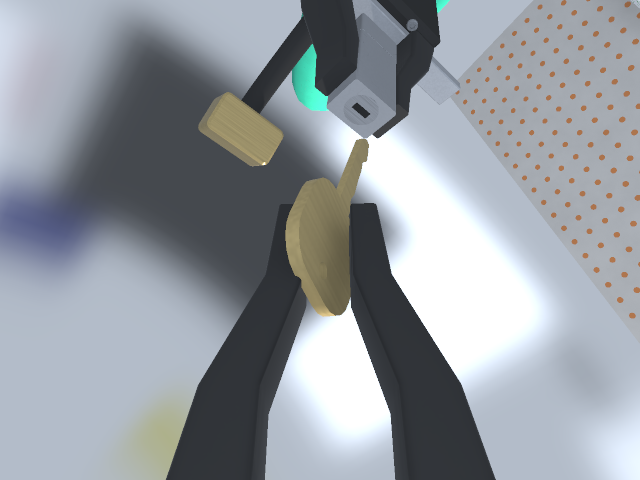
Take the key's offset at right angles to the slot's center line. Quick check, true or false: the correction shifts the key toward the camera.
False

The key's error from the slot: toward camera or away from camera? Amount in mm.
Toward camera, 7 mm.

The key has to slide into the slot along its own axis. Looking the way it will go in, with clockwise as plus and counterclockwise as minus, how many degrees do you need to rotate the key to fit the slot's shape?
-25°

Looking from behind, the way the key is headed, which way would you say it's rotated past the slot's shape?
Clockwise.

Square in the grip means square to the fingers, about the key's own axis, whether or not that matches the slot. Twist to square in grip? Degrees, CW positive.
+22°

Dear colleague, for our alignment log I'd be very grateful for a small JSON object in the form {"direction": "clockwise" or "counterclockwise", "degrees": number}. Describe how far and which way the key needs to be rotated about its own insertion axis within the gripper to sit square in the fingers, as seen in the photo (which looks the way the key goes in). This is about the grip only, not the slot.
{"direction": "clockwise", "degrees": 22}

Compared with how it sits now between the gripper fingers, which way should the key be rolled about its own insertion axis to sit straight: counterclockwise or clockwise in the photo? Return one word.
clockwise

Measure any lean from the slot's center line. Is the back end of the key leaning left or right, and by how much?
Left, 9°

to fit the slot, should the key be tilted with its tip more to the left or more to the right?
left

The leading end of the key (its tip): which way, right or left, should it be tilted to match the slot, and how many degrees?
Left, 9°

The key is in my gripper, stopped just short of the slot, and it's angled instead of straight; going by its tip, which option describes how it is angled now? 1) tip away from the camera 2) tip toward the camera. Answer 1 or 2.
1

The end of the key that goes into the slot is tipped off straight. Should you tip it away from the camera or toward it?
toward

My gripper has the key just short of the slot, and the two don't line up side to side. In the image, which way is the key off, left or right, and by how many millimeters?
Right, 2 mm

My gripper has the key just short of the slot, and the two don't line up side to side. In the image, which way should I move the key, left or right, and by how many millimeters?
Left, 2 mm
